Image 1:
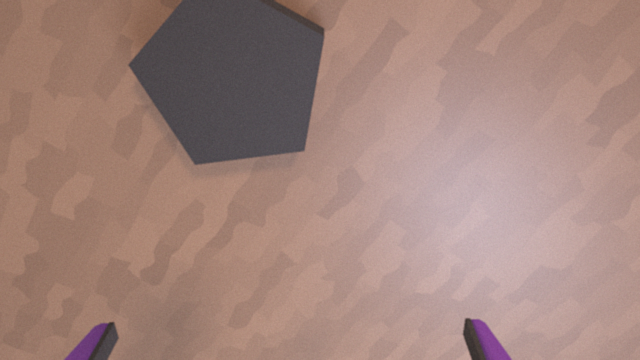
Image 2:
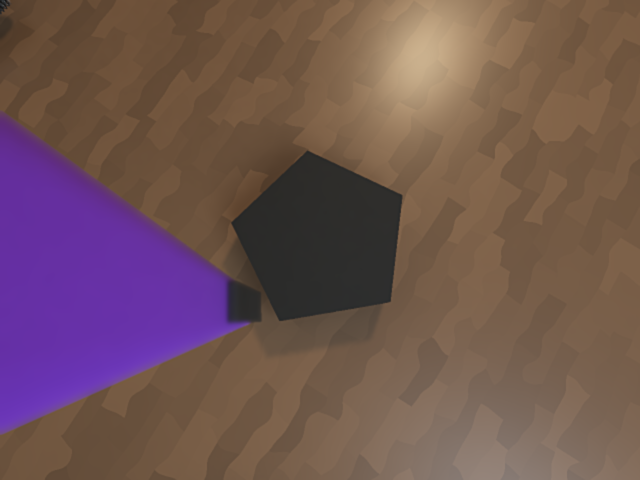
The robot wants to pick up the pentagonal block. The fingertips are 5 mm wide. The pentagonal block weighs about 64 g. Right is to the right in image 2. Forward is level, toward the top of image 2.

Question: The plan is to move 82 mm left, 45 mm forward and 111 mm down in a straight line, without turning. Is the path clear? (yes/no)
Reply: no
